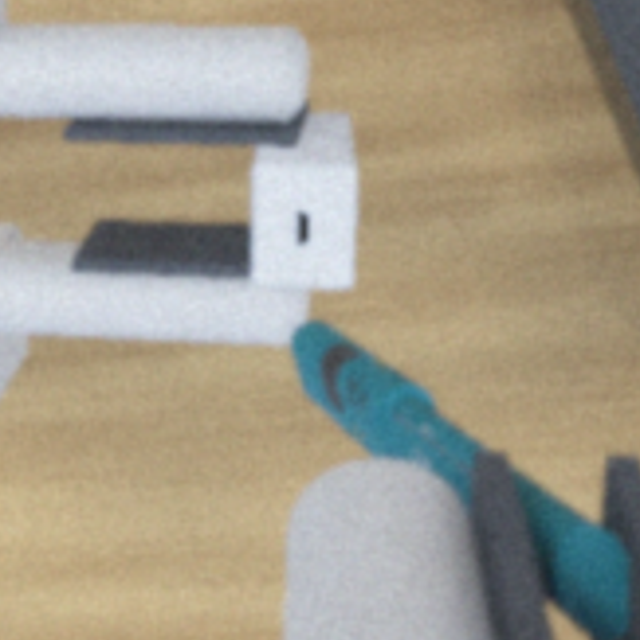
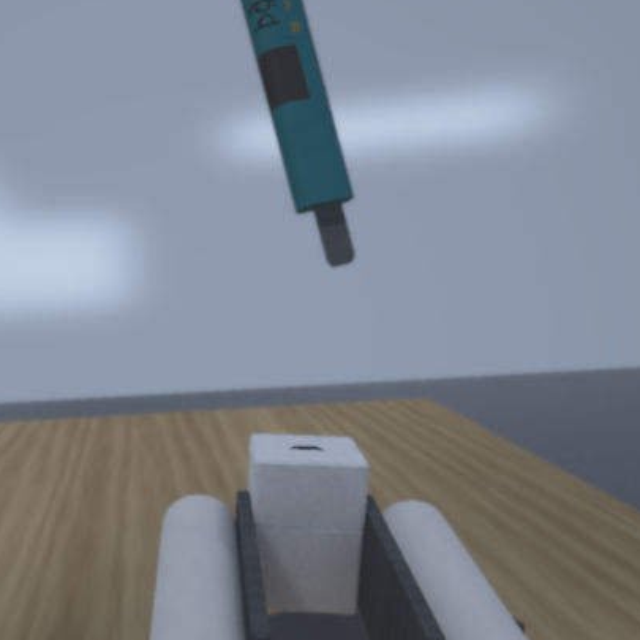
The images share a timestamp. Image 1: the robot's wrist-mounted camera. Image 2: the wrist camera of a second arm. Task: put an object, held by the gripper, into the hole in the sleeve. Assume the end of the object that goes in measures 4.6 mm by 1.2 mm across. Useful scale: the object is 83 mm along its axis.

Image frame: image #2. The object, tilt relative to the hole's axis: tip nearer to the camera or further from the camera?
nearer
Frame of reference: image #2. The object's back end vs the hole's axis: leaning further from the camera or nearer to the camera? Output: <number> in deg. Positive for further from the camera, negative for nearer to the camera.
+8.3
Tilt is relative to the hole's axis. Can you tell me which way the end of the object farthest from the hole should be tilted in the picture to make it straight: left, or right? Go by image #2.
Right
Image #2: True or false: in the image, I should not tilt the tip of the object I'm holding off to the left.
False
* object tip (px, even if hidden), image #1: [302, 347]
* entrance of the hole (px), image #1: [303, 228]
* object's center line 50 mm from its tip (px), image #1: [429, 449]
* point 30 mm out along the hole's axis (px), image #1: [304, 329]
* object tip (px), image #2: [340, 265]
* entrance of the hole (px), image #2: [306, 447]
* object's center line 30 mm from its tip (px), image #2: [287, 63]
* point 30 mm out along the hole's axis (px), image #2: [318, 248]
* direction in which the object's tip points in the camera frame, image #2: [0.25, 0.97, -0.01]
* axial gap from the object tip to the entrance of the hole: 27.7 mm
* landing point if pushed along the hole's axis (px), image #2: [328, 449]
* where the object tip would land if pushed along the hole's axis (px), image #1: [301, 252]
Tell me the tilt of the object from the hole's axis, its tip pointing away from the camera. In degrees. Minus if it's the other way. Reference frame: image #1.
+16.3
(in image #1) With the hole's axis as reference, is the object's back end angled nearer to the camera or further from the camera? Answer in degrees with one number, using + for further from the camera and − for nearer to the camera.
-16.3
